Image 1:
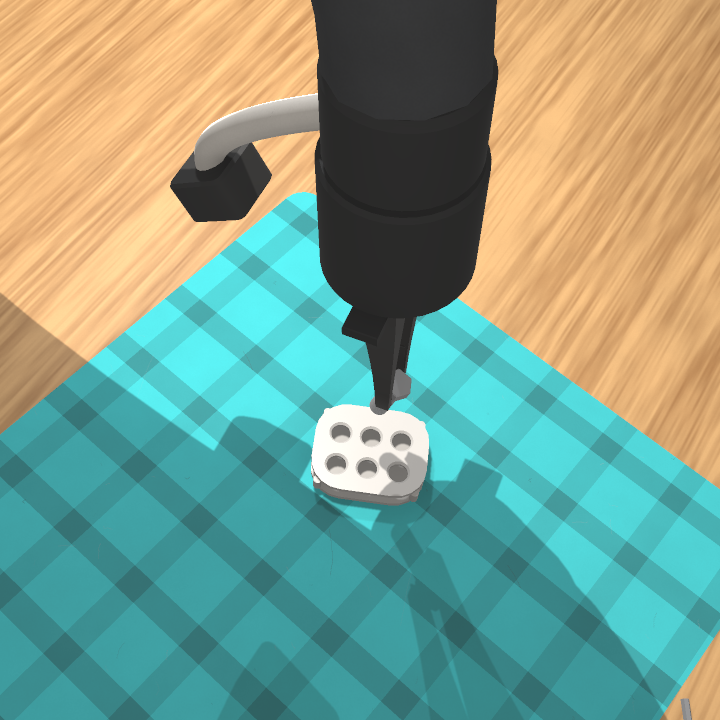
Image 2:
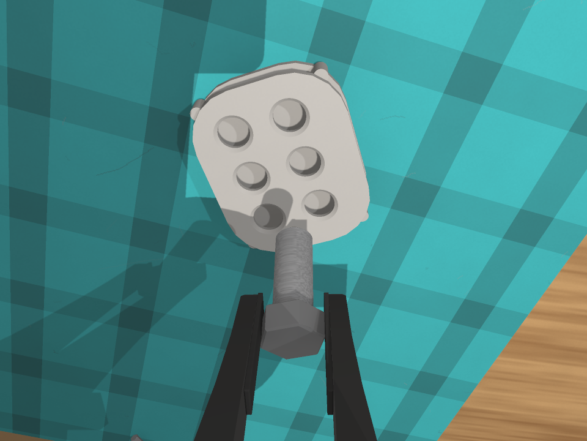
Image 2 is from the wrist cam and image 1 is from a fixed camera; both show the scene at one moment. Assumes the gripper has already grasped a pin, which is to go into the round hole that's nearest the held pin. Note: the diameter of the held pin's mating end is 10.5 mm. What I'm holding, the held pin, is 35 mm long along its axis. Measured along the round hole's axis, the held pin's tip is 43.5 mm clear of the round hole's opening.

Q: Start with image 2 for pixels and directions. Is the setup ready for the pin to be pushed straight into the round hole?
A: Not yet. Tilt the pin's back end 14° towards the camera, pivoting on its tip. Move the pin 2.8 mm right and 1.3 mm towards the camera. Then push it straight in.
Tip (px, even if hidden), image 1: x=377, y=407
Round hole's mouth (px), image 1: x=371, y=436
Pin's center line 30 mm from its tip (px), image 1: x=395, y=386
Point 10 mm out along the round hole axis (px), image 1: x=372, y=429
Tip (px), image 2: x=294, y=236
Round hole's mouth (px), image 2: x=305, y=164
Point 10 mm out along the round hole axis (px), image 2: x=305, y=177
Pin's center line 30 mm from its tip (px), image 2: x=292, y=326
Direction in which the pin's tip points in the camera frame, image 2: [0.01, -0.72, 0.69]
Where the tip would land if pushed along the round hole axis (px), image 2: x=297, y=167
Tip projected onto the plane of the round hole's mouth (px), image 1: x=371, y=441
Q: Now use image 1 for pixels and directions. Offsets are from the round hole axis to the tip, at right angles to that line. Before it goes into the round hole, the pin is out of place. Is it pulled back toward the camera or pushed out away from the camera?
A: Pulled back
